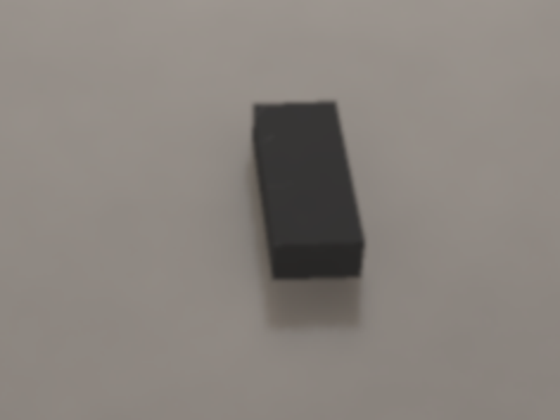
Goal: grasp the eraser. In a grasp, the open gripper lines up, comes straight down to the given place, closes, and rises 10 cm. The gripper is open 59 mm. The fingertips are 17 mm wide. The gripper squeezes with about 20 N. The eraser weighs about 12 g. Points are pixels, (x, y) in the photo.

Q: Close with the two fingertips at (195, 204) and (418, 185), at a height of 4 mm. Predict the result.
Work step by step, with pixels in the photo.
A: Way in: clear.
The fingers overlap it by 8 mm from their tips.
Width at the pads: 23 mm
Once gripped, the pads press on it head-on.
Weight: about 12 g
Center of mass: (305, 187), 1 mm horizontally from the middle of where it's gripped
The pads can hold that.
Answer: It's held firmly, and lifts cleanly.
